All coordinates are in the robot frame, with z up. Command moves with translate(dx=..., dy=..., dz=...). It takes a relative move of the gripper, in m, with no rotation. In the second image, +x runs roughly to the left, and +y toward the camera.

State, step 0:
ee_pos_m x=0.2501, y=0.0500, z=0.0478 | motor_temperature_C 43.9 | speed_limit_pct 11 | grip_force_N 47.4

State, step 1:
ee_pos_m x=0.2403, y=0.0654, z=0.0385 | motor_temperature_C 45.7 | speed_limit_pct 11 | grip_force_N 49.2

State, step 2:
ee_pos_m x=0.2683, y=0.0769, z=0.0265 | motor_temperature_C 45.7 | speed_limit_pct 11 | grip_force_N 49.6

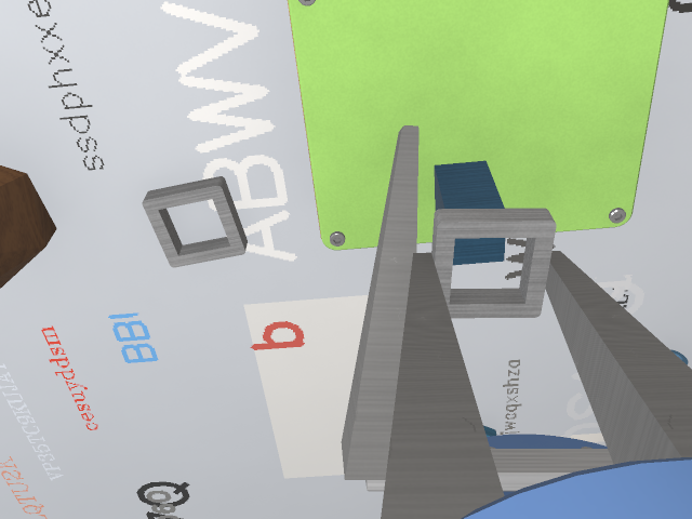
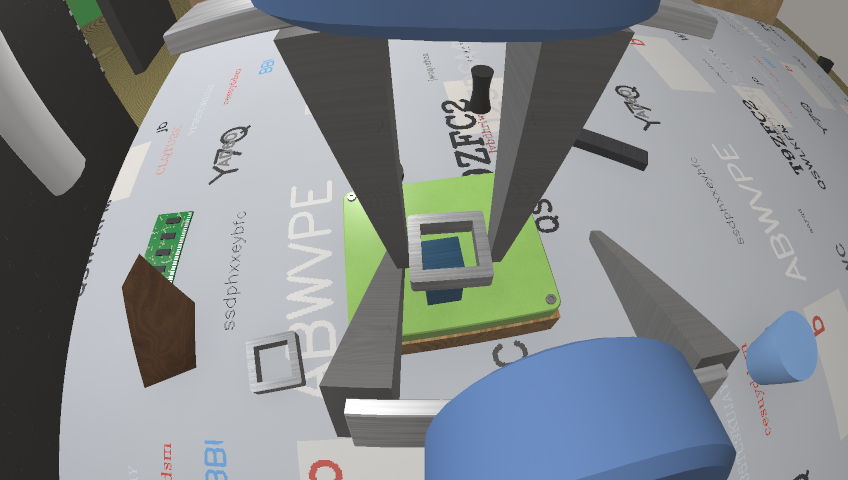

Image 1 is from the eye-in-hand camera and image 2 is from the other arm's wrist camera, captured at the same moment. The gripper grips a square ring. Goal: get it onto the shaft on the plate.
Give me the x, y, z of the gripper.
x=0.2683, y=0.0769, z=0.0265
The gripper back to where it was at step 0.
translate(dx=-0.0182, dy=-0.0269, dz=0.0213)
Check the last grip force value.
49.6 N
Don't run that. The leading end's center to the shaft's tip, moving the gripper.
translate(dx=0.0025, dy=-0.0024, dz=-0.0050)
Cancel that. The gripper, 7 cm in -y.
translate(dx=0.0000, dy=-0.0700, dz=0.0000)
